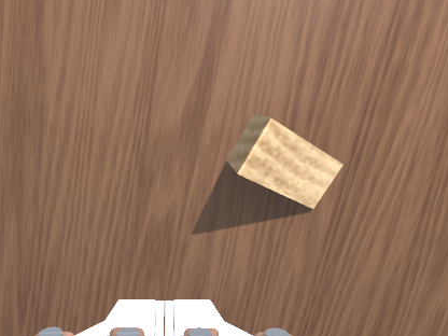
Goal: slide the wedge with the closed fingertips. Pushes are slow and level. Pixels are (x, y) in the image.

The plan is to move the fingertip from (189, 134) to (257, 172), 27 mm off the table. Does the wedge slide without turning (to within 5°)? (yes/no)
no
